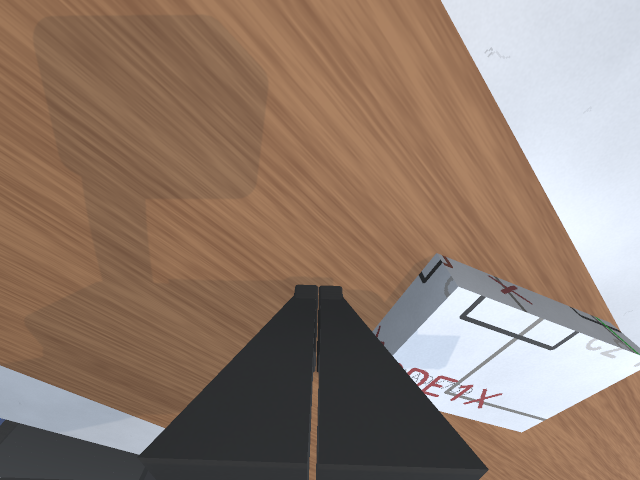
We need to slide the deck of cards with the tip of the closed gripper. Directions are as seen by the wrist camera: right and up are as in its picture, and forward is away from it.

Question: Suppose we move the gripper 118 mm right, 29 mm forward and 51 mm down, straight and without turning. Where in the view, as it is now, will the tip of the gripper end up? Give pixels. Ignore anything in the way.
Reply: (560, 387)

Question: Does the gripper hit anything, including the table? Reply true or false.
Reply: true
